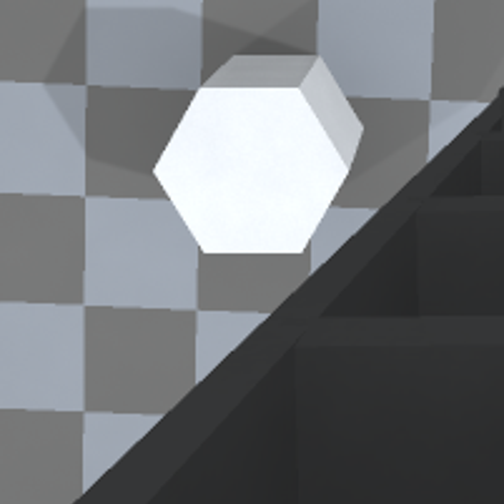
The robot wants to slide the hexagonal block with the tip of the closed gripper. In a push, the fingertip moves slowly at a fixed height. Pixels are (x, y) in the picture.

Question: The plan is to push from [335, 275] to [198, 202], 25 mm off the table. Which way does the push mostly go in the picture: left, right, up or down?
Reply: left

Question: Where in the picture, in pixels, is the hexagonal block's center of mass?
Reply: [265, 148]

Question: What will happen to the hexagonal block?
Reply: It slides, and turns clockwise by about 45° (seen from above).
